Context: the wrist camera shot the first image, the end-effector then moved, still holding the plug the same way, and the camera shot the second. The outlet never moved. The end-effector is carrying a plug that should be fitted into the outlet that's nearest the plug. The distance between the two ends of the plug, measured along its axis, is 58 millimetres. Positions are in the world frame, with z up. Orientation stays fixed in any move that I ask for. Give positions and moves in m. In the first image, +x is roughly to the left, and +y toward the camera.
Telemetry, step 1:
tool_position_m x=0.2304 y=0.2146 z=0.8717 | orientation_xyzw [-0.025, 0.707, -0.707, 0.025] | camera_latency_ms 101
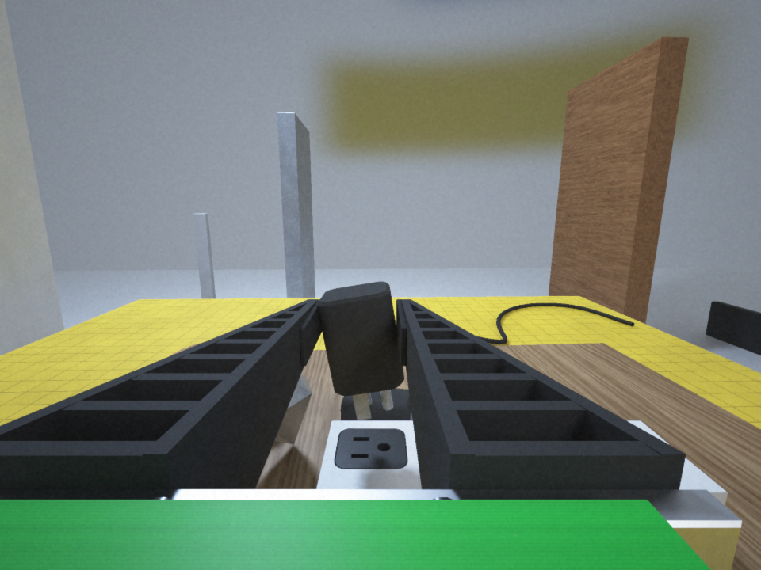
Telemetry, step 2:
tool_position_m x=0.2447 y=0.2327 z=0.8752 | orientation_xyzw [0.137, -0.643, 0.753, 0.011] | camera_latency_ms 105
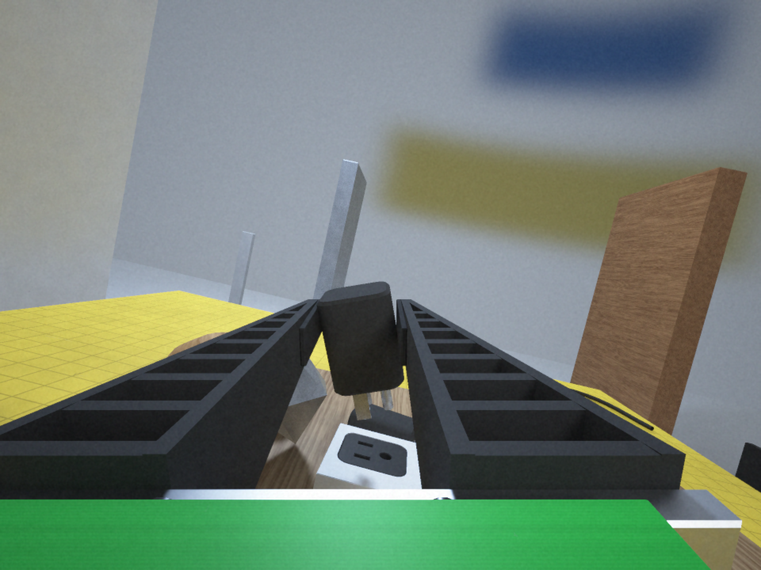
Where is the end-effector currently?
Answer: x=0.2447 y=0.2327 z=0.8752
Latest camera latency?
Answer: 105 ms
